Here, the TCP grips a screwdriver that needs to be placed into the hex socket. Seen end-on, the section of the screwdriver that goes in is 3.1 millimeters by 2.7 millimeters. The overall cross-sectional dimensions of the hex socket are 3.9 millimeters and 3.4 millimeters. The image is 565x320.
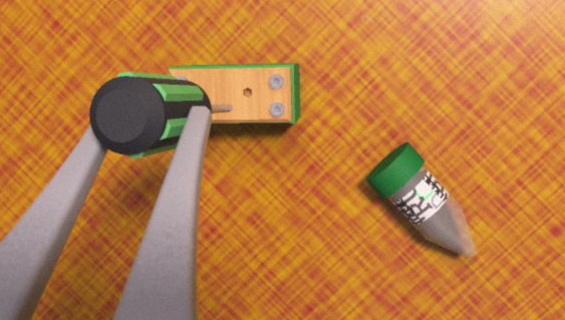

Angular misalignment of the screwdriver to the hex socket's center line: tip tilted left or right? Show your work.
Tip at [228, 107]
50 mm back along its center line: [184, 111]
If it were straight, that would be at [195, 123]
The difference has a component of 10.1 px left
At about 3.46 px/mm, that's 10.1 / 3.46 = 2.9 mm
Its tail end leans asin(2.9 / 50) = 3° that way, so its tip points right
=> Right
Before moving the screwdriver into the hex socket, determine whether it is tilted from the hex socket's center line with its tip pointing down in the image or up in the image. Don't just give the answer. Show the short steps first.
Tip at [228, 107]
50 mm back along its center line: [184, 111]
If it were straight, that would be at [195, 123]
The difference has a component of 12.0 px up in the image
At about 3.51 px/mm, that's 12.0 / 3.51 = 3.4 mm
Its tail end leans asin(3.4 / 50) = 4° that way, so its tip points down in the image
=> Down
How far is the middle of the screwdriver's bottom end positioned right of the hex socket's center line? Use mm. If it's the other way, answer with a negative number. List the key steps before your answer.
Tip at [228, 107], hex socket at [247, 92]
Gap along the axis ≈ 28.8 mm
Pushed straight in, it lands at [242, 101]
Its miss has a component of 4.8 px left
Scale that way ≈ 2.46 px/mm
Offset = 4.8 / 2.46 = 2.0 mm
=> -2.0
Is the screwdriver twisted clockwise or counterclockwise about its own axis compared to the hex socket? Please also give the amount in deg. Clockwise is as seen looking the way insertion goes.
Hard to tell from this view: probably between 14 degrees clockwise and 17 degrees counterclockwise. A closer look or another angle would help.
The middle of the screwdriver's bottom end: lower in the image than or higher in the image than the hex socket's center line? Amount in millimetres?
Lower, 3.5 mm
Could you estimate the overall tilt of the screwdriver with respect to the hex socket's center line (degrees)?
5 degrees
